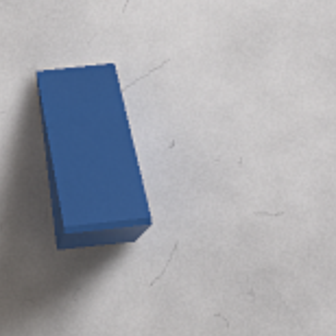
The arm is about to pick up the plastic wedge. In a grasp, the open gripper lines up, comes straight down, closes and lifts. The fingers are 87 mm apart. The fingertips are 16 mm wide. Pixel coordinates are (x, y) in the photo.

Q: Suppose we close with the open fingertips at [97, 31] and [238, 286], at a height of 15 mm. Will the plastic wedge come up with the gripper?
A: No
